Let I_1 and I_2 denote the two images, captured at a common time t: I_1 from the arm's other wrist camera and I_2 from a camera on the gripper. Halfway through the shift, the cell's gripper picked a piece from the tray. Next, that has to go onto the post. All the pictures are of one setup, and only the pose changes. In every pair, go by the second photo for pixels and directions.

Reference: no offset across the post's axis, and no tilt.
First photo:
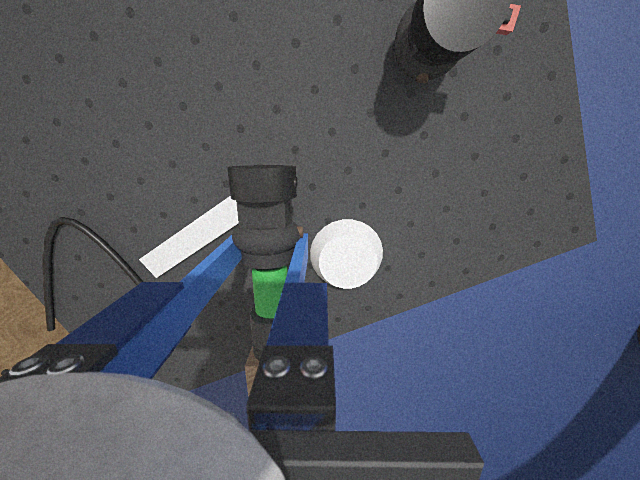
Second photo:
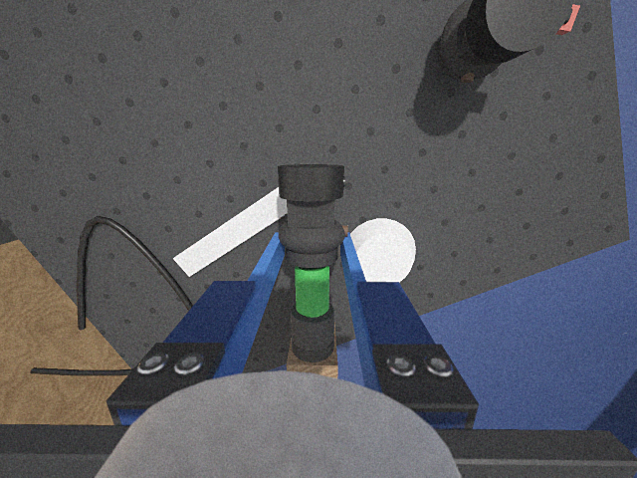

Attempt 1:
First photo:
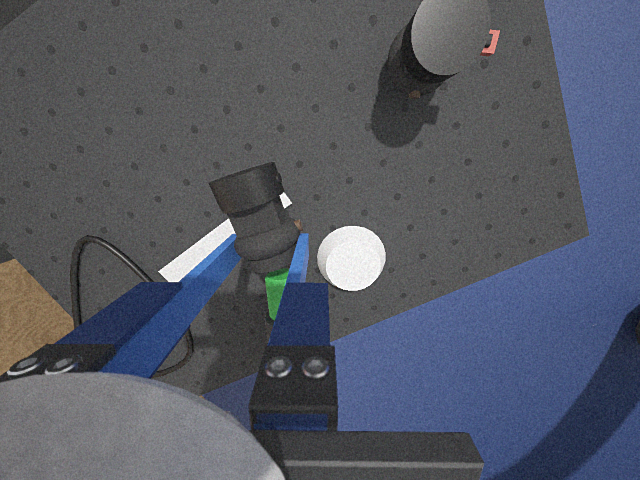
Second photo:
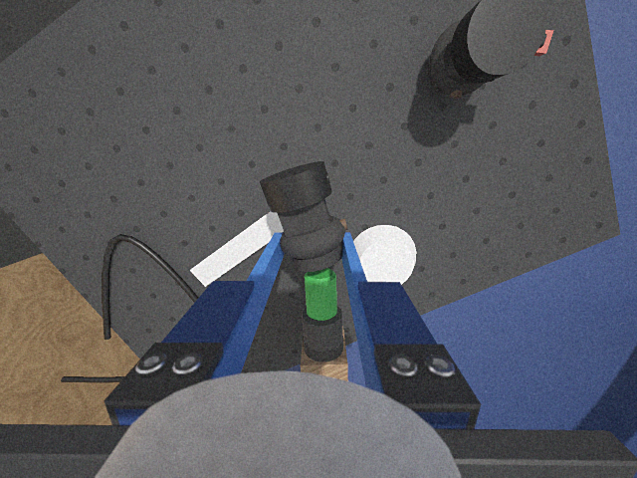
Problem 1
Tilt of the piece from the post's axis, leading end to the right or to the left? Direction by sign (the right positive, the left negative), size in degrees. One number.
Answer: 13
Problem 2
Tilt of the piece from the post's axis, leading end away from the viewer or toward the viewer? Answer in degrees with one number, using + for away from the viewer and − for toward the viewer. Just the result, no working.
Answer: 4
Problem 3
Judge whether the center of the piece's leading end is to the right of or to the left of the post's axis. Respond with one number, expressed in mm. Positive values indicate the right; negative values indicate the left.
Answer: 0.1
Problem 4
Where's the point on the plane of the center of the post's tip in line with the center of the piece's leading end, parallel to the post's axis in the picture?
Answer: [320, 280]
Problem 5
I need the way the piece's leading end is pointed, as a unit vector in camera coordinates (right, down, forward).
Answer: [0.28, 0.89, 0.37]

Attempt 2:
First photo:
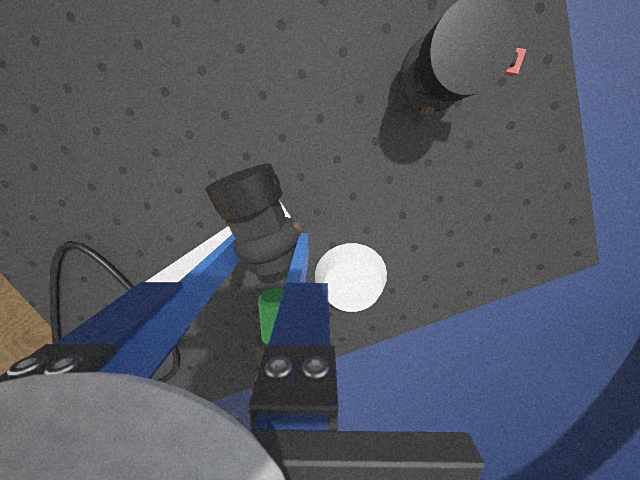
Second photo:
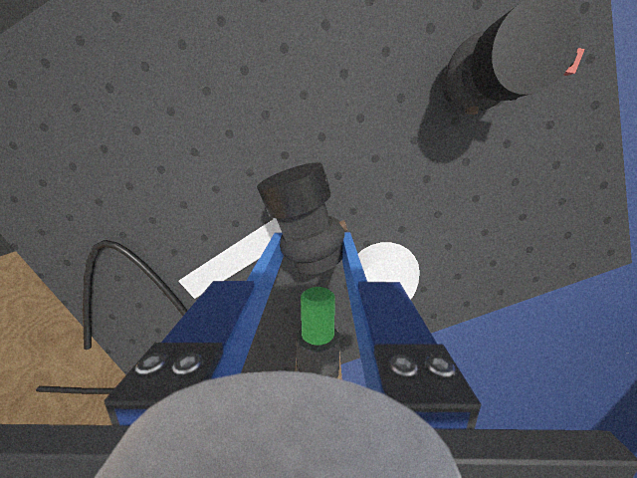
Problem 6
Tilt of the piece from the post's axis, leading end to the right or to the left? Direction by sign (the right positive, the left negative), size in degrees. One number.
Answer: 17
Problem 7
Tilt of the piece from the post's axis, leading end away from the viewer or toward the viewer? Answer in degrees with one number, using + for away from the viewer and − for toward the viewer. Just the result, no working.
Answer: 9
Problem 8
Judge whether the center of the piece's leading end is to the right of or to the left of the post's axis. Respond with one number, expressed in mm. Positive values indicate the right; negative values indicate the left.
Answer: 1.2
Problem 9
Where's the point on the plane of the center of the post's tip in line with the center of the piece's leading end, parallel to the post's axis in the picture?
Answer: [319, 289]
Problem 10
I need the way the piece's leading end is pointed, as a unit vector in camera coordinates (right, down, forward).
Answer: [0.30, 0.85, 0.44]

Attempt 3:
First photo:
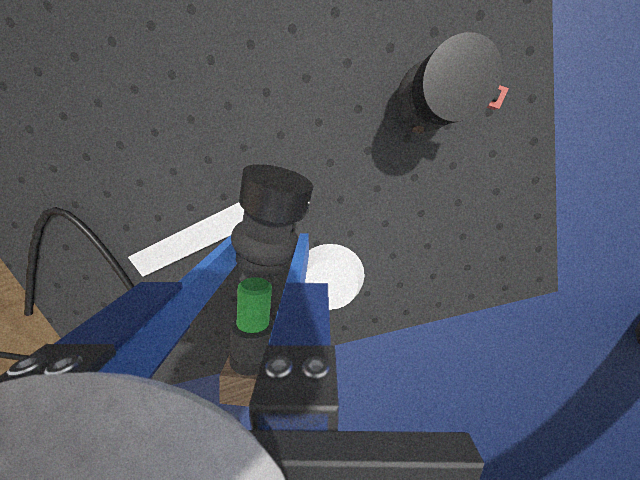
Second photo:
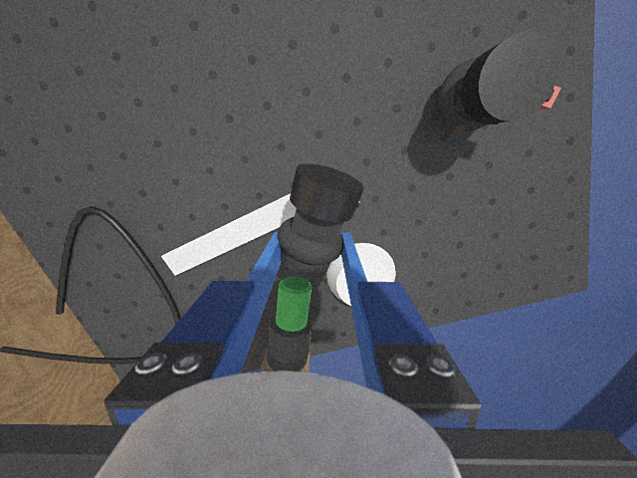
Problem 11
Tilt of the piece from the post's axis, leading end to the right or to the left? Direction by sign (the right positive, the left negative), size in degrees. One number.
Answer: -9
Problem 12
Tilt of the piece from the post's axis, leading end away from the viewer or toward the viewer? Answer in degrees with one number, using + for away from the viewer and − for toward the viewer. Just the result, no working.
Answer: 12
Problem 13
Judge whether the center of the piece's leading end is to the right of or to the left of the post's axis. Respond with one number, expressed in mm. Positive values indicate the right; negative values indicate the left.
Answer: 3.9
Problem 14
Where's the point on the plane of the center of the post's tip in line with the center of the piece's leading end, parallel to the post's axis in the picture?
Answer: [301, 285]
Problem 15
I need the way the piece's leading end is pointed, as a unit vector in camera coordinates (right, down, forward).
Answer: [-0.28, 0.82, 0.50]
